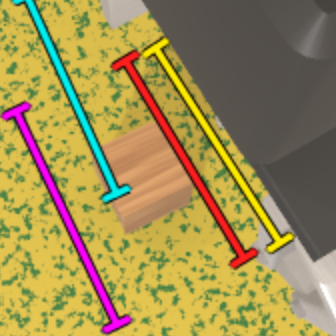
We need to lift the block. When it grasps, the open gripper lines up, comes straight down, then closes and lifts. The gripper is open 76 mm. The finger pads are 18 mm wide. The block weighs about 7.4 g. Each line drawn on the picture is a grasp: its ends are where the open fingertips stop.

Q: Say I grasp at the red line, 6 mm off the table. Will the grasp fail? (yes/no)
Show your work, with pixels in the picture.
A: Open fingertips: (125, 60) and (243, 258)
Way in: clear.
The fingers overlap it by 18 mm from their tips.
Width at the pads: 21 mm
Once gripped, the pads press on it head-on.
Weight: about 7.4 g
Center of mass: (142, 179), 10 mm horizontally from the middle of where it's gripped
The pads can hold that.
Answer: no
